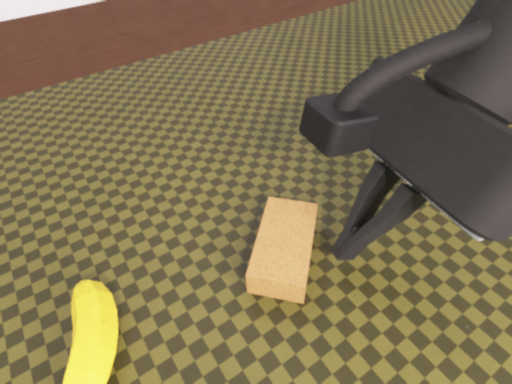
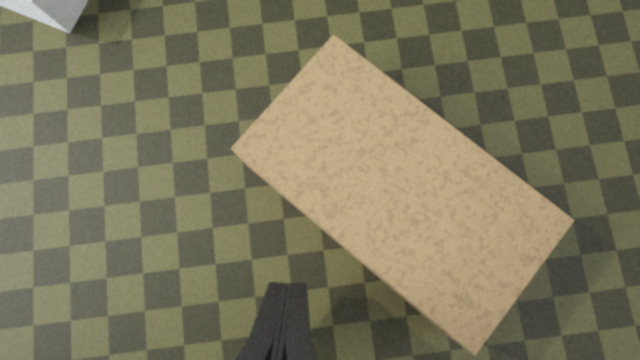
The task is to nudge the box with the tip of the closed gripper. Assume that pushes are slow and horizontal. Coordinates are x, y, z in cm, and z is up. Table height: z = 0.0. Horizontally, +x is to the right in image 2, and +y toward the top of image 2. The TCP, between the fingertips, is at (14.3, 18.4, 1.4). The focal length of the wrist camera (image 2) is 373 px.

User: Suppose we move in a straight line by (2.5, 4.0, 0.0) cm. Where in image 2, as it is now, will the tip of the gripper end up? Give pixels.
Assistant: (367, 184)

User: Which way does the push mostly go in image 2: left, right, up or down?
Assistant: up

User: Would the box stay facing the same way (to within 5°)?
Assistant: No

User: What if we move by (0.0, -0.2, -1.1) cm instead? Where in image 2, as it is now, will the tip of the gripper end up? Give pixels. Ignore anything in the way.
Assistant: (291, 312)

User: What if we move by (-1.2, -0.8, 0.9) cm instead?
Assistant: (243, 346)

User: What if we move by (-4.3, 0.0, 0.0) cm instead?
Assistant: (150, 311)

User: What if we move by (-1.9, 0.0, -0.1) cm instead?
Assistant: (227, 311)
